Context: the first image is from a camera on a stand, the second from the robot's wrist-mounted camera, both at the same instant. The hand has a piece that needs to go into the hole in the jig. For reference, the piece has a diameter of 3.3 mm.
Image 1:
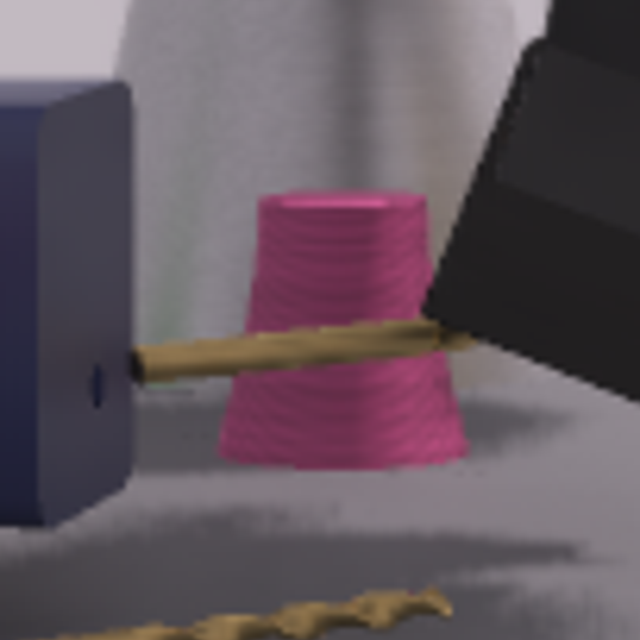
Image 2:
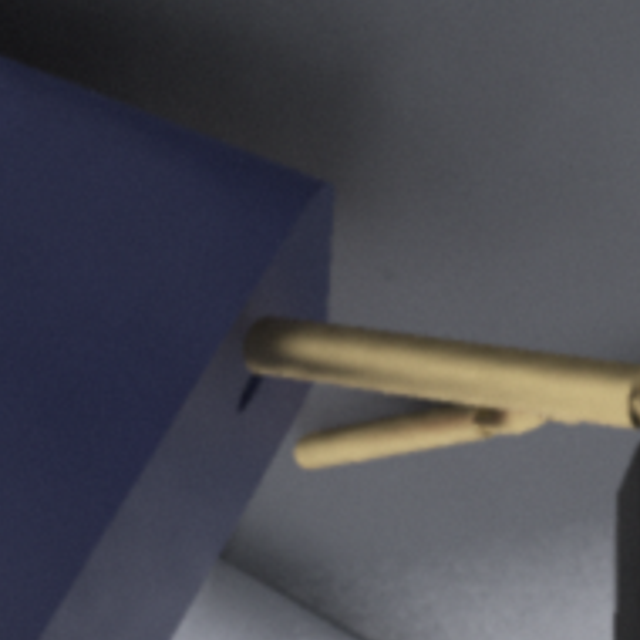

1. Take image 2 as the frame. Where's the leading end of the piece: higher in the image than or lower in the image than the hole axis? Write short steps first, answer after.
Leading end at [260, 343], hole at [253, 383]
Gap along the axis ≈ 0.9 mm
Pushed straight in, it lands at [245, 337]
Its miss has a component of 40.7 px up in the image
Scale that way ≈ 18.08 px/mm
Offset = 40.7 / 18.08 = 2.3 mm
Final answer: higher
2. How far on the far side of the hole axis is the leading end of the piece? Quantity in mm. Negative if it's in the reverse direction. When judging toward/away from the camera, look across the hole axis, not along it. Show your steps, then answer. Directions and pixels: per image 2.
Image 2: leading end at [260, 343], hole at [253, 383]
Image 1: leading end at [133, 365], hole at [97, 386]
Let g be the gap along the axis, d the offset away from image 2's camera, and s the offset downward in image 2
s ≈ -2.3 mm
In image 2 it looks -0.7 mm out along the axis: 0.98 g + 0.19 d = -0.7
In image 1 it looks -1.8 mm across the axis (down is positive): 0.48 d - 0.88 s = -1.8
Solving: g = 0.8 mm, d = -8.0 mm
Final answer: -8.0
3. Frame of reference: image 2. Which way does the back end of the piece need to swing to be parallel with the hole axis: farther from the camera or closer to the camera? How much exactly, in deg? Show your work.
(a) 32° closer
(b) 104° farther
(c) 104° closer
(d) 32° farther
If it were straight, the piece would be seen about 79° from end-on
It's seen about 47° from end-on
Its back end leans 79 - 47 = 32° closer to the camera, so its leading end points farther from the camera
Final answer: d
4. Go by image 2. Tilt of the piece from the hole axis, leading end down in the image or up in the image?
down
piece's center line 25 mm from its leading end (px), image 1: [416, 337]
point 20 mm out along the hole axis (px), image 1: [338, 393]
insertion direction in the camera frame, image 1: [-0.91, -0.04, 0.41]
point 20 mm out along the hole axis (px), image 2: [559, 497]
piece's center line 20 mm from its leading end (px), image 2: [547, 383]
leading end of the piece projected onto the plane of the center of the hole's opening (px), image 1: [122, 365]
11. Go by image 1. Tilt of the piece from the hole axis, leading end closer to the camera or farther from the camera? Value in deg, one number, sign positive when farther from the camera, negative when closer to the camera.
-33
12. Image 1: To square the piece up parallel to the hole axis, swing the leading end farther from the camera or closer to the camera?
farther
